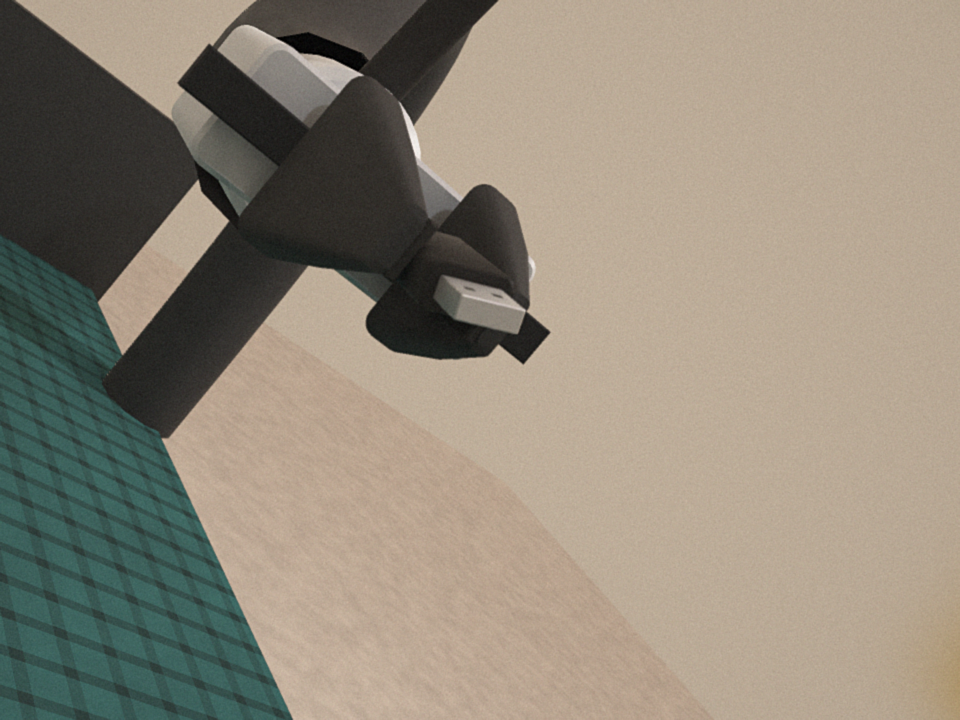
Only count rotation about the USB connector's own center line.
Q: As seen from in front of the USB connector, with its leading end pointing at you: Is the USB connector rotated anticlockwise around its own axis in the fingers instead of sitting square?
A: Yes
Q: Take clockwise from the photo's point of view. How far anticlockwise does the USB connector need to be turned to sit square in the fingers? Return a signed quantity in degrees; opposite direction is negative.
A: -23
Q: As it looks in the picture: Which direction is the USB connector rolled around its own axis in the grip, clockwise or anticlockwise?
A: Anticlockwise
